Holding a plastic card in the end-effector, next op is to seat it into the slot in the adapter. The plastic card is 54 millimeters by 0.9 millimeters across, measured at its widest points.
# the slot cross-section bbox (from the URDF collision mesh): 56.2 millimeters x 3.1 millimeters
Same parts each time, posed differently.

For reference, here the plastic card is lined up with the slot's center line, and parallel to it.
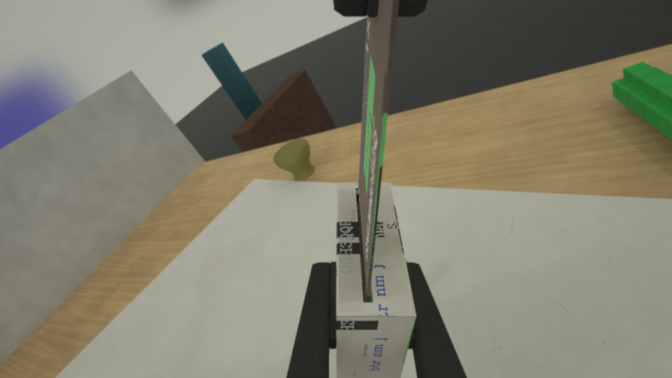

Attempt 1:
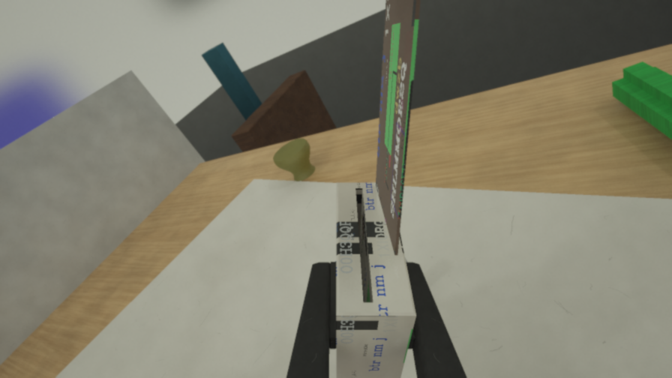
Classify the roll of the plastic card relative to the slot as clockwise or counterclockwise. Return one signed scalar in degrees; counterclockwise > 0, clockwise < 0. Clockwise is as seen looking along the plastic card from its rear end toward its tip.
0
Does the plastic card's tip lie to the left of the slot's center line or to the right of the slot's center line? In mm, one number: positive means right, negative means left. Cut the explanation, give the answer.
7.0
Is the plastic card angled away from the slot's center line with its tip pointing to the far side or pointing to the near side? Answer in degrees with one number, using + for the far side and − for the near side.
-16
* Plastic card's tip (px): (384, 213)
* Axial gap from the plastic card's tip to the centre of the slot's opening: 8.9 mm

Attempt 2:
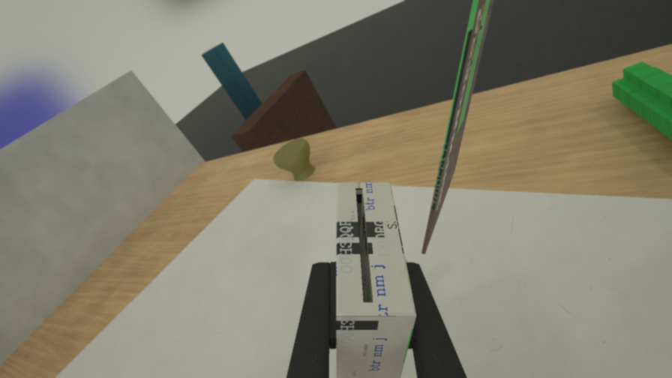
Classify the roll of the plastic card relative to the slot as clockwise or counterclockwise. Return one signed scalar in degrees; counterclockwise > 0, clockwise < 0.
-24
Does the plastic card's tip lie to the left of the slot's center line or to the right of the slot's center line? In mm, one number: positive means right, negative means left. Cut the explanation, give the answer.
23.6
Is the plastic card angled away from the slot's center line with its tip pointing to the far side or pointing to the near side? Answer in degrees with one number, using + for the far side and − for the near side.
-12
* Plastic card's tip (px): (441, 204)
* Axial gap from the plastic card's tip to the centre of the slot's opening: 25.6 mm

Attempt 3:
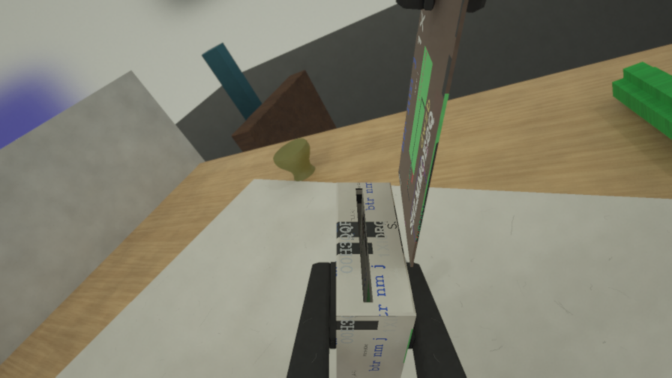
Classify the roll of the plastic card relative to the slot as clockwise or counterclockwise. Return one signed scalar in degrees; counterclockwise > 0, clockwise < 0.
-3
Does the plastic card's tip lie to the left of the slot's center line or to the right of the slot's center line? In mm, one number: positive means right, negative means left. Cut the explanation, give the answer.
14.5
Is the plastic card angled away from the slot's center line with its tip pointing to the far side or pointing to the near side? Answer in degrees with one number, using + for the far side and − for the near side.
0
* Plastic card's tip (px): (404, 212)
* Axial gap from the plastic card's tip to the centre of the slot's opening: 0.1 mm

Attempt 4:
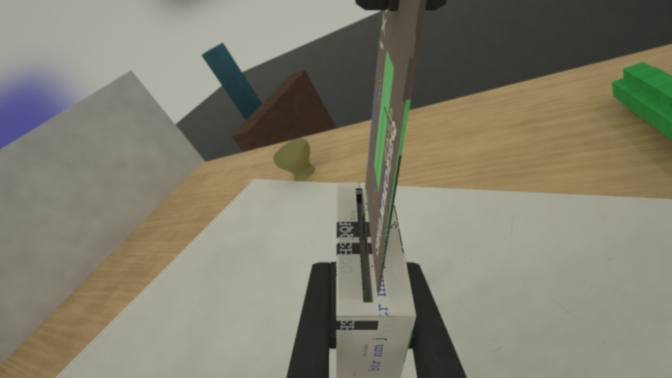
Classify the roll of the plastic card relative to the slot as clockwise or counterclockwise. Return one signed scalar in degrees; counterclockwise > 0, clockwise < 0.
0
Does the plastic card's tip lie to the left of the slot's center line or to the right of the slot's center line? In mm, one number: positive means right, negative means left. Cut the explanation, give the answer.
2.9
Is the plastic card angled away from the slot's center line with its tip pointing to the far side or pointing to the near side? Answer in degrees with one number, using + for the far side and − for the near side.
-2
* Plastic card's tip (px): (371, 231)
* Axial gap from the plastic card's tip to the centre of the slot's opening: 2.4 mm

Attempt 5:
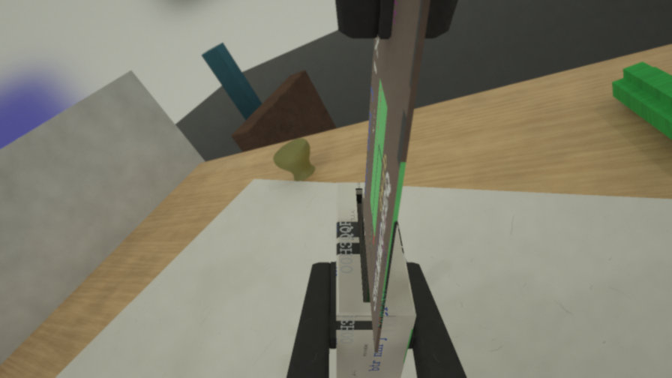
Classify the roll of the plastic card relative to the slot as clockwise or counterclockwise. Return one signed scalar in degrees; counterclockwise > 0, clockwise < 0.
0
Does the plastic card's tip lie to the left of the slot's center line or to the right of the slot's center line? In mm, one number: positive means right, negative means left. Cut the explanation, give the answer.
3.1
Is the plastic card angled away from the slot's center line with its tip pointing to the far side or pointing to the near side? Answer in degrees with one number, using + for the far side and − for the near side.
0
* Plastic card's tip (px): (369, 271)
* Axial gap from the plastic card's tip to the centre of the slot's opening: 2.1 mm

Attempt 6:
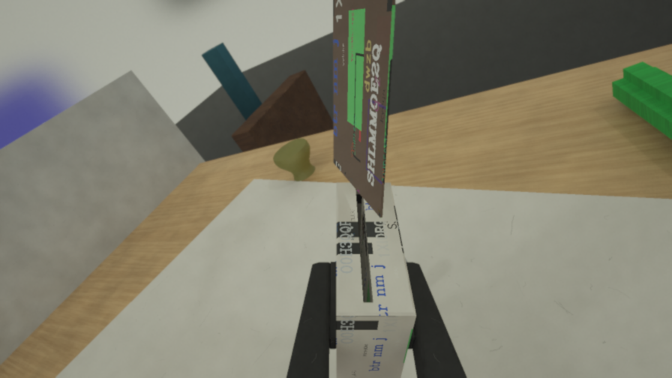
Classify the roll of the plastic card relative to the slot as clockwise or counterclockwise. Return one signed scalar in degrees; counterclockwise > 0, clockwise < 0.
17
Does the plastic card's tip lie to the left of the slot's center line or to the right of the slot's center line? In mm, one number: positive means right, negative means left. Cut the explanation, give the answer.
-4.4
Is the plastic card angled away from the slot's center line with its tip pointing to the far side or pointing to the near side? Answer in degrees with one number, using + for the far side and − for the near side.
-15
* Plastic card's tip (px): (353, 186)
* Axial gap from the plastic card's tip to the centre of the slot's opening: 9.1 mm
